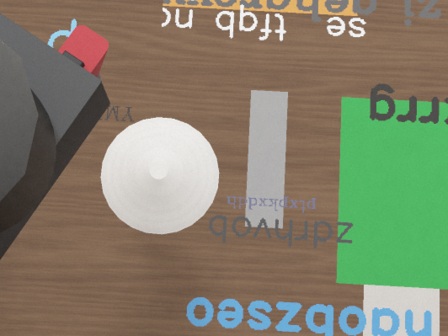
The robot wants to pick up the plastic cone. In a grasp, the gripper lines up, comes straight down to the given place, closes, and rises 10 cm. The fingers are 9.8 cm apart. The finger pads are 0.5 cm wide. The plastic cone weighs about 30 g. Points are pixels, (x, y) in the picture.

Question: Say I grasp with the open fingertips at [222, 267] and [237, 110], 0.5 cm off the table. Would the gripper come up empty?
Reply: Yes
